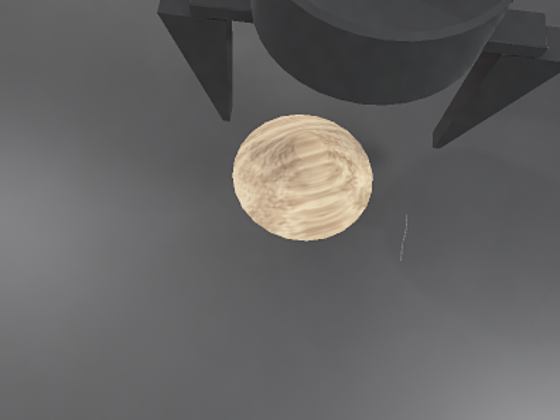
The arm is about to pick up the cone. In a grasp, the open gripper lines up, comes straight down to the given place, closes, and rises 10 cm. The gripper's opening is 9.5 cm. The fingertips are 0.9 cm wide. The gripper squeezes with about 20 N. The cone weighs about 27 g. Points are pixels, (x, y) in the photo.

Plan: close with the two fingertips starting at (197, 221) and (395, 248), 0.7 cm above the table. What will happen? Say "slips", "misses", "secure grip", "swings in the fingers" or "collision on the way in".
misses
